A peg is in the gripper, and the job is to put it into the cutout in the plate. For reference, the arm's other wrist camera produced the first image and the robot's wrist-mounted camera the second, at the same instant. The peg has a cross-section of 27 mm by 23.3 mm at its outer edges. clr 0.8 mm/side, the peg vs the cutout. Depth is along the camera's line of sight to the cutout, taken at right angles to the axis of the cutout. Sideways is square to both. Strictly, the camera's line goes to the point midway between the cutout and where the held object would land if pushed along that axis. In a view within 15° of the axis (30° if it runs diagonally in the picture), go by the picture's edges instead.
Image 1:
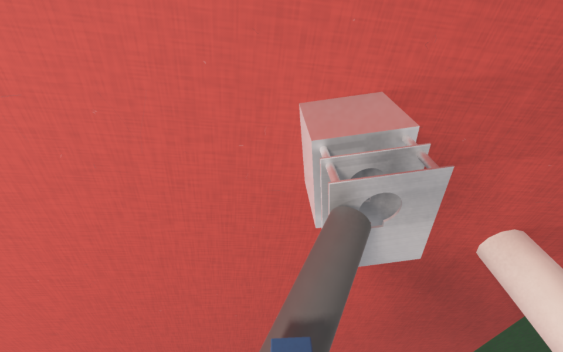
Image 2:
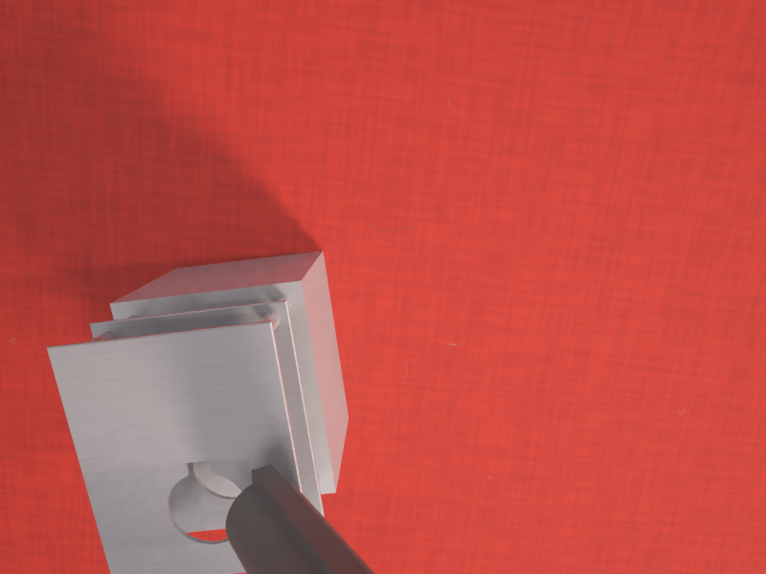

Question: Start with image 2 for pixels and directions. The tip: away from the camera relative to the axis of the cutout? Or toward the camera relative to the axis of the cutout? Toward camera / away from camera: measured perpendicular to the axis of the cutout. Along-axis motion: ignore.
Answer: toward
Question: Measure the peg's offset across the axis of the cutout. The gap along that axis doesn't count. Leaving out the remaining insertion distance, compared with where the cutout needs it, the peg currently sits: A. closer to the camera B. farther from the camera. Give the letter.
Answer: A
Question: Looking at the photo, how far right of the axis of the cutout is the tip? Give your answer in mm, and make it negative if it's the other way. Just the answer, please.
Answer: 16.5
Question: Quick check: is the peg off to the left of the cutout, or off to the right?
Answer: It's off to the right.
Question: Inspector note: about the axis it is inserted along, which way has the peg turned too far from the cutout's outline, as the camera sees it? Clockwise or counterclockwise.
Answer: clockwise
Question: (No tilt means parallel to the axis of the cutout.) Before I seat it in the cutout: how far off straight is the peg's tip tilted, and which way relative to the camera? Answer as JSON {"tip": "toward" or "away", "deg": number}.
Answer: {"tip": "away", "deg": 19}
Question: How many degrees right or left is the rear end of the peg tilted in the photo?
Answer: 27° right.
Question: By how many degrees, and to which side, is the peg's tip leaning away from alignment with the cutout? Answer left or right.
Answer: 27 degrees, left
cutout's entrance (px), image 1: (380, 209)
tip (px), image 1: (349, 222)
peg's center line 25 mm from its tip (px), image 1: (334, 258)
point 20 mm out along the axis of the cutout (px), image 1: (394, 236)
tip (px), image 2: (265, 516)
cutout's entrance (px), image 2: (207, 509)
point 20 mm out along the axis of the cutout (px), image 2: (183, 555)
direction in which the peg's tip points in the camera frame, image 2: [-0.52, -0.12, 0.85]
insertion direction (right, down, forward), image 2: [0.02, -0.23, 0.97]
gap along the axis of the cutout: 6.5 mm
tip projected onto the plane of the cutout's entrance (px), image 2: (270, 502)
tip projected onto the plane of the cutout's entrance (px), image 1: (346, 213)
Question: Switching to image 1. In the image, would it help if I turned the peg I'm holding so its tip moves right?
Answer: No
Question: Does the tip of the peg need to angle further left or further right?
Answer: Further left
